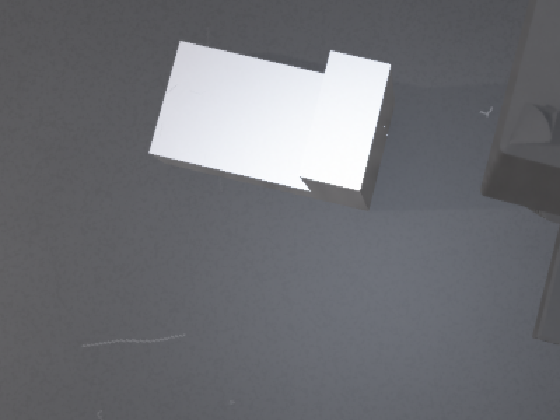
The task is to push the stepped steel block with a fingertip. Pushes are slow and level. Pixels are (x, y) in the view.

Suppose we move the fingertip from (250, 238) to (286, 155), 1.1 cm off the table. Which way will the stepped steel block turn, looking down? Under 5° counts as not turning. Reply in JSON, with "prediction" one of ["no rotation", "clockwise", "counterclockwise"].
{"prediction": "no rotation"}
